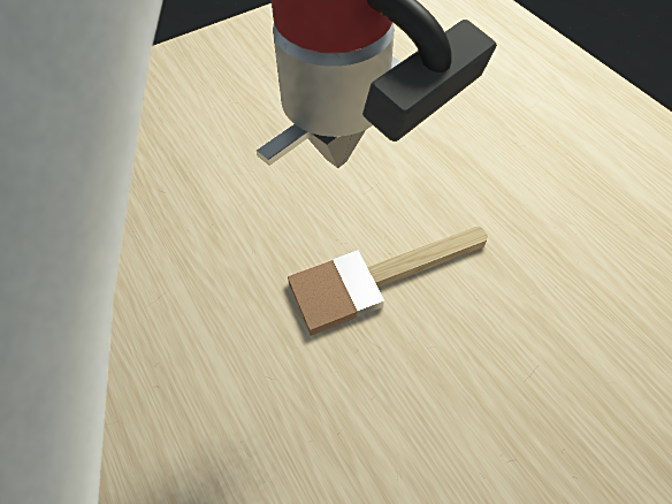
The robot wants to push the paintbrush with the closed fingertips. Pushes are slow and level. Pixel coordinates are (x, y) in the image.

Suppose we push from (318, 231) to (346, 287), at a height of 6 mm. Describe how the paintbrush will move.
It slides, and turns counterclockwise by about 15° (seen from above).
